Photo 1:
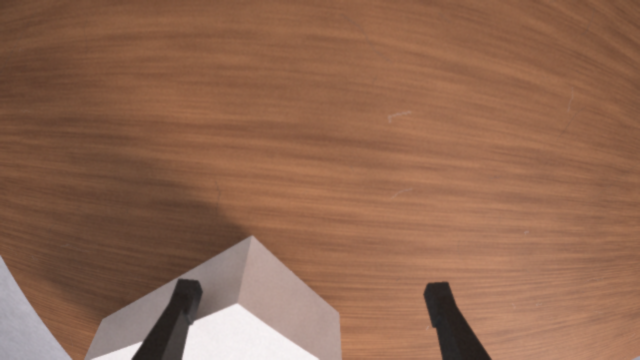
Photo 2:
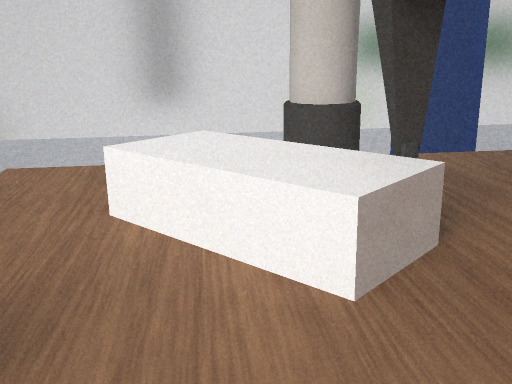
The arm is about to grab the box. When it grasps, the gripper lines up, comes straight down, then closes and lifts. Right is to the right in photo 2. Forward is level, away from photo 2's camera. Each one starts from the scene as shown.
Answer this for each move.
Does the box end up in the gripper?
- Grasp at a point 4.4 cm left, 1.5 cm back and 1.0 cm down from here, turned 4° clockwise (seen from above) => No.
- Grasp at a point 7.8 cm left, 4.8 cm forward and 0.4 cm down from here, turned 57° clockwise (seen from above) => Yes.
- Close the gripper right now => No.
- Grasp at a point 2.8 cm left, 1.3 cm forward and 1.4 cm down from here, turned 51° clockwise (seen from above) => Yes.
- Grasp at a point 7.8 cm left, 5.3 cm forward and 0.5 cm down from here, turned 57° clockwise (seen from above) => Yes.
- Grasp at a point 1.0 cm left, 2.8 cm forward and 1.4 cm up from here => No.
